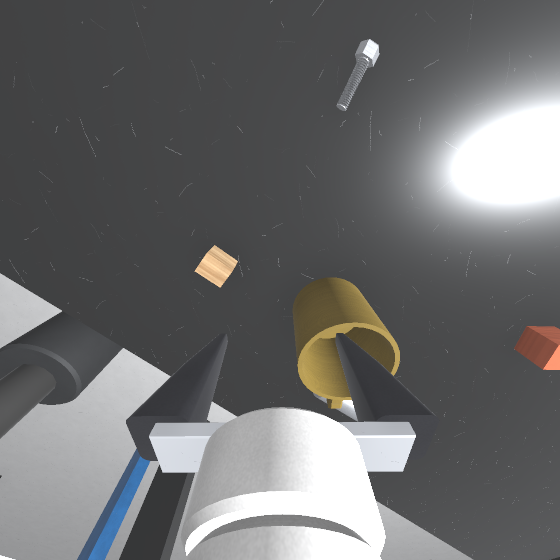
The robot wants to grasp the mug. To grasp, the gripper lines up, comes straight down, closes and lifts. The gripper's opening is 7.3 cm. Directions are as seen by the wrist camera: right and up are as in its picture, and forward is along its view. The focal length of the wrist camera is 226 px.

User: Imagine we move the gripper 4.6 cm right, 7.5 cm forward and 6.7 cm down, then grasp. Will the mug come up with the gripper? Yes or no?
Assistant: Yes
